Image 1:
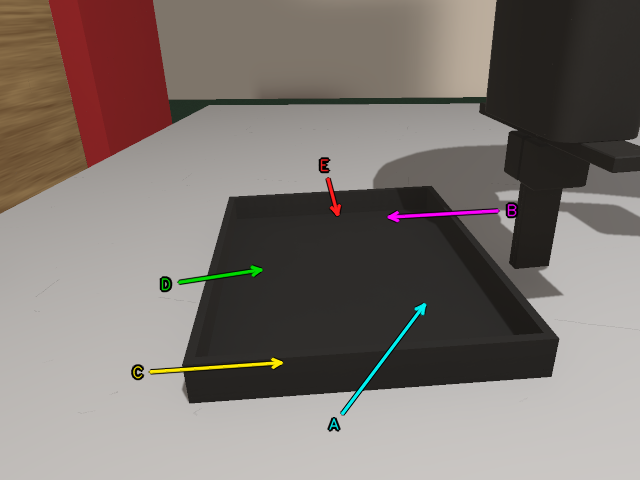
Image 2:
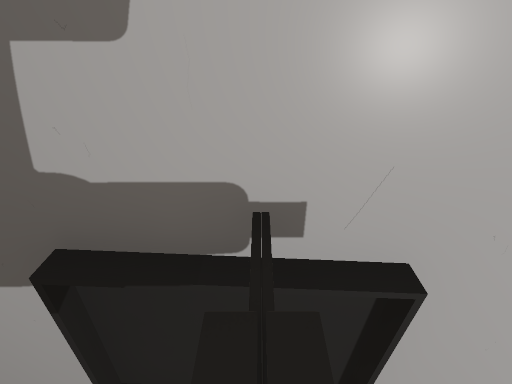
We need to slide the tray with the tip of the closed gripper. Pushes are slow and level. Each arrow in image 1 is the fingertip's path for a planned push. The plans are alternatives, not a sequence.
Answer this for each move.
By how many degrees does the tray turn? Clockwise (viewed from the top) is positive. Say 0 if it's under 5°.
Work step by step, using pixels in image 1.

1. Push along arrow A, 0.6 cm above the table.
Center of mass: [346, 269]
Path: [342, 413] to [424, 305]
Looking along the push, its line passes 5.0 cm right of the center of mass.
Pushing on the right turns it counterclockwise.
Answer: -18

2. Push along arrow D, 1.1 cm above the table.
Center of mass: [346, 269]
Path: [179, 282] to [260, 269]
Looking along the push, its line passes 0.4 cm left of the center of mass.
That leaves almost no lever to turn it.
Answer: 0

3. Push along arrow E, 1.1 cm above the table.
Center of mass: [346, 269]
Path: [328, 179] to [337, 214]
Looking along the push, its line passes 0.1 cm left of the center of mass.
That leaves almost no lever to turn it.
Answer: 0
